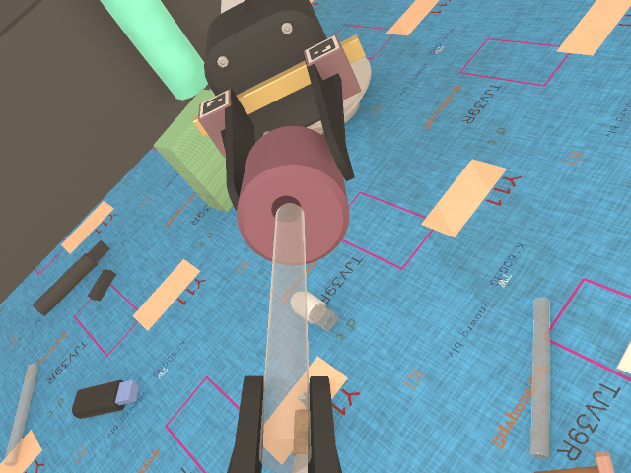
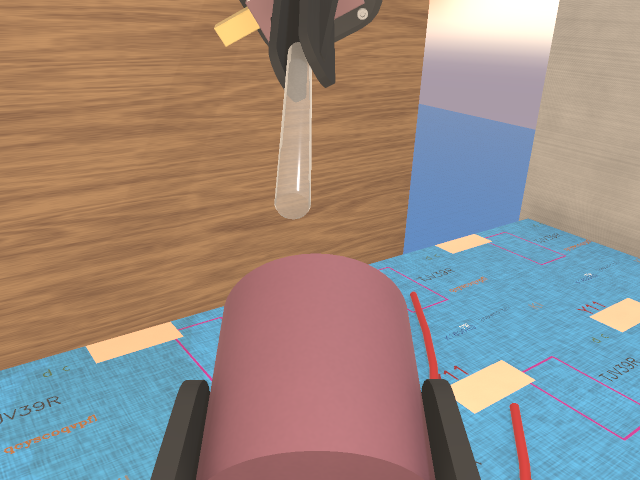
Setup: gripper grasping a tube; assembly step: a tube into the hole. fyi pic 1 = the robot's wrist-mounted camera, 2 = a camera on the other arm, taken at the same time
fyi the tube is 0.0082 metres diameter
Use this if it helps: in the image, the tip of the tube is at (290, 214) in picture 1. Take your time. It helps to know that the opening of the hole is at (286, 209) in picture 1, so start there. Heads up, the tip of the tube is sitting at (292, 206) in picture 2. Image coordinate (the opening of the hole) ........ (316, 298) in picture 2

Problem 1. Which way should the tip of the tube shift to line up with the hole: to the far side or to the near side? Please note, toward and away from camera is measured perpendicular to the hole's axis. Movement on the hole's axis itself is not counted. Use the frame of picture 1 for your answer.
Far side
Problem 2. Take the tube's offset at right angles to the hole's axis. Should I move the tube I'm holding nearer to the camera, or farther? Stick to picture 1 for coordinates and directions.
I should move it farther.
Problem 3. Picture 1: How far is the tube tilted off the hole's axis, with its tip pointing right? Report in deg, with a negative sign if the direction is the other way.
0
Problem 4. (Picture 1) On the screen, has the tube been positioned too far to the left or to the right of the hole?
It has been positioned too far to the right.
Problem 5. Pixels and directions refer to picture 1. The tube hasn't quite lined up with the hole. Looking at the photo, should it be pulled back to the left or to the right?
It should be pulled back to the left.
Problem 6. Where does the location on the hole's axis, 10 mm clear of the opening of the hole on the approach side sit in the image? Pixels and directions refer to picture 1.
(286, 223)
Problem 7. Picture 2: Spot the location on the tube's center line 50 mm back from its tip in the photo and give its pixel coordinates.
(297, 102)
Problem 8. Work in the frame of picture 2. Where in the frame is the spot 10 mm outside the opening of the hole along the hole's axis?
(316, 264)
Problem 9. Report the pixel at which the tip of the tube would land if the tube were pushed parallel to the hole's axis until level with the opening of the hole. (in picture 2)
(289, 272)
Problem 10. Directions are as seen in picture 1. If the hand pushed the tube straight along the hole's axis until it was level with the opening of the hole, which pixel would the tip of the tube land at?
(290, 184)
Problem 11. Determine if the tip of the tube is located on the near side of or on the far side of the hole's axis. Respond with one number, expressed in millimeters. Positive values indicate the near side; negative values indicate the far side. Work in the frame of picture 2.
7.1
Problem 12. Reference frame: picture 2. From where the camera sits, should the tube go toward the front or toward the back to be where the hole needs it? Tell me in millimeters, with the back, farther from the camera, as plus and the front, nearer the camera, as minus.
+7.1 mm
